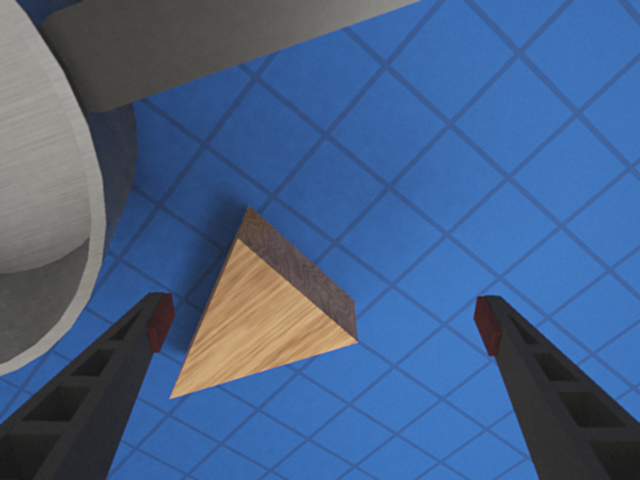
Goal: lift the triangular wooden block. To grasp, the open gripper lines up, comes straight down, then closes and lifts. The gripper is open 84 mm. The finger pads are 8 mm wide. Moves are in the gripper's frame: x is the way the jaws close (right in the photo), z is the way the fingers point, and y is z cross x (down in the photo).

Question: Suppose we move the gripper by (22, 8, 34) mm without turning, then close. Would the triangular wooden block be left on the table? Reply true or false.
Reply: true
